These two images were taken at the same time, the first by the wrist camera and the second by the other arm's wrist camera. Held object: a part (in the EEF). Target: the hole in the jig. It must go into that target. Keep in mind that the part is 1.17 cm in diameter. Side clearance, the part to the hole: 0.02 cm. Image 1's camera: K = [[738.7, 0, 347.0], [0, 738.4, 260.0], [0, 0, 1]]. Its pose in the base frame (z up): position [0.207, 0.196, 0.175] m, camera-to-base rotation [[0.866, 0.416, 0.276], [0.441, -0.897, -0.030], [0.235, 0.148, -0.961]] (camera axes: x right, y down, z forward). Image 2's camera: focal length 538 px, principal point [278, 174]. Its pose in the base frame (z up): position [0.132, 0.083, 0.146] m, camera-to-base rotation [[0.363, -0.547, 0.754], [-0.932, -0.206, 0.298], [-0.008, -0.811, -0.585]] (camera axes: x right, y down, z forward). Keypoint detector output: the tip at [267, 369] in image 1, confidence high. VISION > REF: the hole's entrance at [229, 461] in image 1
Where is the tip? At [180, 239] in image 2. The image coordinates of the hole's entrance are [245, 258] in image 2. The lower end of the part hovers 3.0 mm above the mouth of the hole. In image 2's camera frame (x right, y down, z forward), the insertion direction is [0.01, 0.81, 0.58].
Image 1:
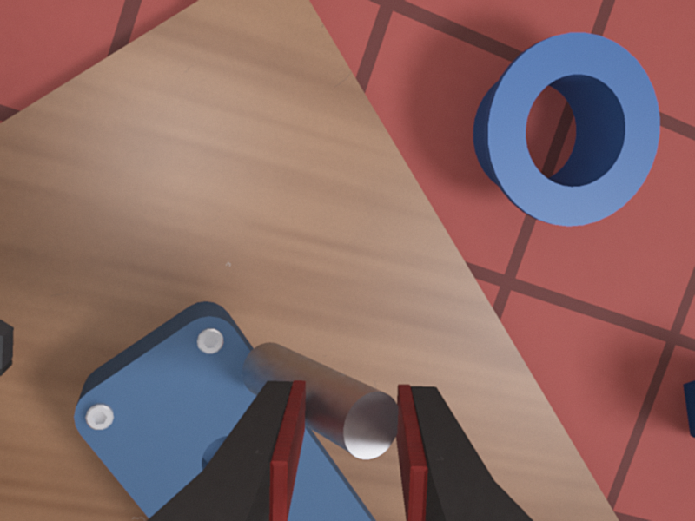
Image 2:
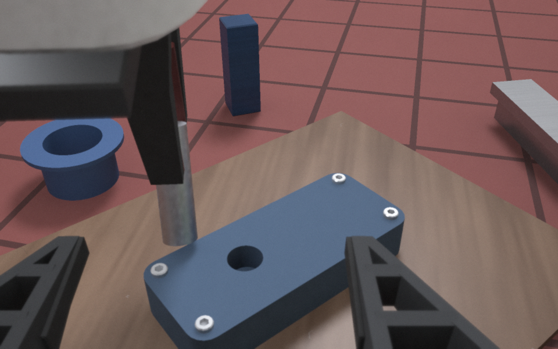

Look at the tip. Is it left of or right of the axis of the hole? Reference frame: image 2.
left

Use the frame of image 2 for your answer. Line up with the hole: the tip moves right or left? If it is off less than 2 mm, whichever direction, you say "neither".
right

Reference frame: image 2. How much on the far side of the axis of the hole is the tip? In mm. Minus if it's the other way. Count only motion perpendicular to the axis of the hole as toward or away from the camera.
9.8

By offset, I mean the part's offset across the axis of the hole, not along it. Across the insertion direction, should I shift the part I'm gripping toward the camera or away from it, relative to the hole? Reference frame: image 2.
I should shift it toward the camera.

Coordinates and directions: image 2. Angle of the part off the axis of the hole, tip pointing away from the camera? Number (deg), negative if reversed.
-19
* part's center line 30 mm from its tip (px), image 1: [343, 409]
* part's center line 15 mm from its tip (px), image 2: [175, 196]
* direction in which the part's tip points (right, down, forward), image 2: [0.05, 0.96, 0.28]
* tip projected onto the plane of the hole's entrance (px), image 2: [181, 245]
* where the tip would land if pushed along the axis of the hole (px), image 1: [265, 365]

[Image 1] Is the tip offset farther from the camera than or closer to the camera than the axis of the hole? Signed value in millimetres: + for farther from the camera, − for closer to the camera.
-18.5

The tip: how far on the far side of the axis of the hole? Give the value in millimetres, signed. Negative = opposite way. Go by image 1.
-18.5
